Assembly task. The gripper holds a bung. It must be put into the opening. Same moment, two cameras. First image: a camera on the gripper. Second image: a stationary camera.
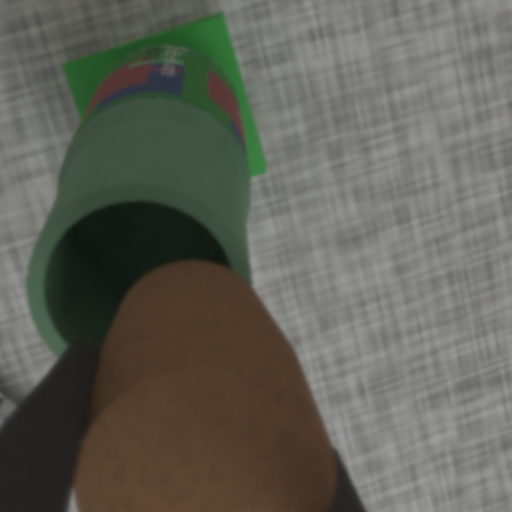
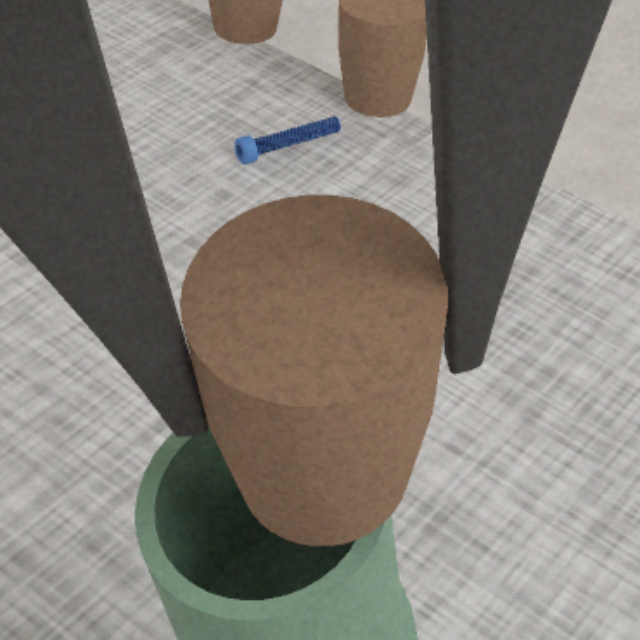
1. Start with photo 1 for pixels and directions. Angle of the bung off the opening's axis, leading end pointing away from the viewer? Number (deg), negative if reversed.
-1
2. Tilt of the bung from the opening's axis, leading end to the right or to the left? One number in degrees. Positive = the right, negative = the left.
-4
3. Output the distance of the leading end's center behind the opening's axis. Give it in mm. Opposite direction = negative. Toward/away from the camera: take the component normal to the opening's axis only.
4
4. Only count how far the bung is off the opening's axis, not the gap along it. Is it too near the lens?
No
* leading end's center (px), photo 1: x=191, y=330
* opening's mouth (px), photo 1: x=139, y=291
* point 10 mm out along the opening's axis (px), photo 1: x=135, y=317
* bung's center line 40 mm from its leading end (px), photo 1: x=205, y=479
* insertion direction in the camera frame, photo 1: [-0.01, -0.32, 0.95]
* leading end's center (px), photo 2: x=324, y=468
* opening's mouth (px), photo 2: x=261, y=498
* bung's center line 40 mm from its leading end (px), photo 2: x=314, y=297
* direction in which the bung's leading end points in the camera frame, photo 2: [-0.02, 0.68, 0.73]
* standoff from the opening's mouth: 5 mm
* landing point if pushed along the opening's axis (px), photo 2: x=327, y=485
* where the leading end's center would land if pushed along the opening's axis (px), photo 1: x=191, y=317
